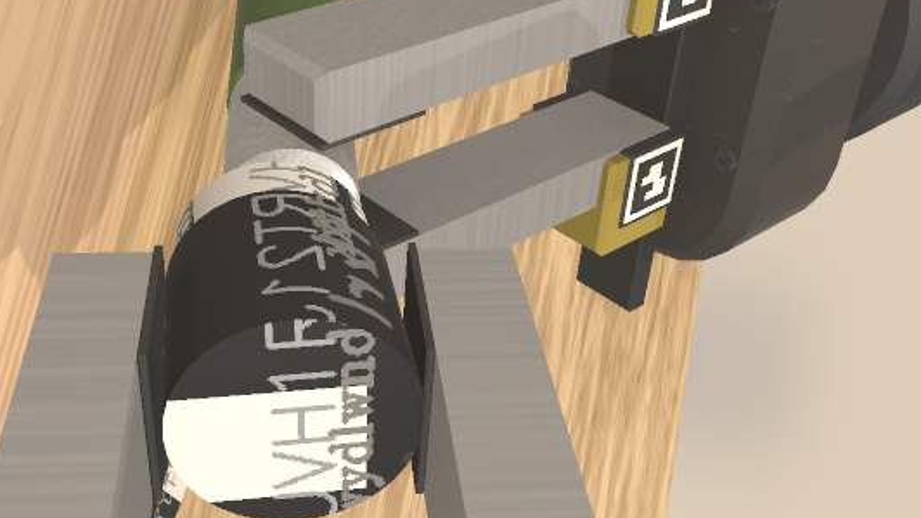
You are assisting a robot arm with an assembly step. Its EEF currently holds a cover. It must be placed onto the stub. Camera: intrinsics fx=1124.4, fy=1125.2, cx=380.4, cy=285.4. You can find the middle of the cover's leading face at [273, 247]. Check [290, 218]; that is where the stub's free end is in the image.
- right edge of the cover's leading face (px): [369, 244]
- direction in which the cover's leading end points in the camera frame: [-0.15, -0.56, 0.82]
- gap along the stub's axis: 18.8 mm
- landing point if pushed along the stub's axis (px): [274, 178]
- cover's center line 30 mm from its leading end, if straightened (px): [270, 390]
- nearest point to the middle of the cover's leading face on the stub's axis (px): [290, 288]
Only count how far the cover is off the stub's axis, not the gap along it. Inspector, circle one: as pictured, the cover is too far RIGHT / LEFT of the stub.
Left
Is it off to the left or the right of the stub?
left
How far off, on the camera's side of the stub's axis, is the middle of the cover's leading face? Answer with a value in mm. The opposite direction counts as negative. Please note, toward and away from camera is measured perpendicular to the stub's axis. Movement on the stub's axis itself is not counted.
6.9
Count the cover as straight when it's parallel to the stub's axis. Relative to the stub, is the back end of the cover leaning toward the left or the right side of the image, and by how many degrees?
Toward the right side, 5 degrees
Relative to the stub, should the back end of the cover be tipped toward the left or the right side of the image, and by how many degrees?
Toward the left side, 5 degrees
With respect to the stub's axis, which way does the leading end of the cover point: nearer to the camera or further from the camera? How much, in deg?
further, 1 degree
